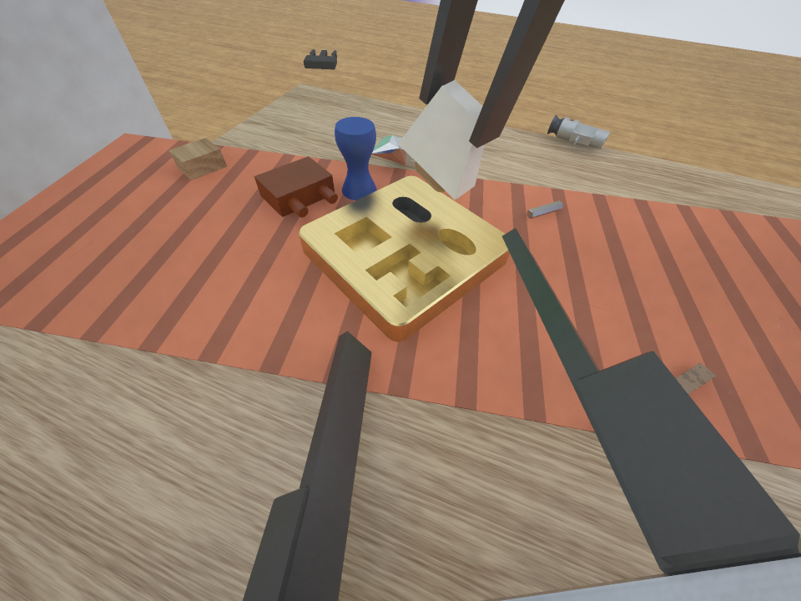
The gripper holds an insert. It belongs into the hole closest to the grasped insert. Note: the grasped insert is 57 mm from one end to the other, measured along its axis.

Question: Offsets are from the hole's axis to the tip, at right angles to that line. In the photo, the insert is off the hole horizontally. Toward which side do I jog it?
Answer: The left side

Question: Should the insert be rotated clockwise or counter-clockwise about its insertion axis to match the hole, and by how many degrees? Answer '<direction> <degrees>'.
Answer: clockwise 5

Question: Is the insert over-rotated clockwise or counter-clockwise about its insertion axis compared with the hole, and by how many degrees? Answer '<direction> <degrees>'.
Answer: counter-clockwise 5

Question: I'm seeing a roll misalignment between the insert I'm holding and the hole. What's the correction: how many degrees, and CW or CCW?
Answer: 5° CW

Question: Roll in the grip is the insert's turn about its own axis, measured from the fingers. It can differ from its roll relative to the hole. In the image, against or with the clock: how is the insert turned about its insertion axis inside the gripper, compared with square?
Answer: against the clock

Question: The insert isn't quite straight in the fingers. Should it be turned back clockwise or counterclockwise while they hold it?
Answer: It should be turned back clockwise, 5 degrees.

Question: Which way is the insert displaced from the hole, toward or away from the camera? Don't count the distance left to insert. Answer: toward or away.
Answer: away

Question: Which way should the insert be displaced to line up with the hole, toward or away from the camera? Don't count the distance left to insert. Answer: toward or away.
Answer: toward

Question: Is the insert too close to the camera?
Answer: No.

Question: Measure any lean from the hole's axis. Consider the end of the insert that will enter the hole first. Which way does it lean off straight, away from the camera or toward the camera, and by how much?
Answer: Away from the camera, 14°

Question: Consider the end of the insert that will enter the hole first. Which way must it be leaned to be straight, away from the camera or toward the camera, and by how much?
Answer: Toward the camera, 14°

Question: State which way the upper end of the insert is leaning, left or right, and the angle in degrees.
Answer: Right, 13 degrees

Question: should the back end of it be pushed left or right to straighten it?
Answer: left
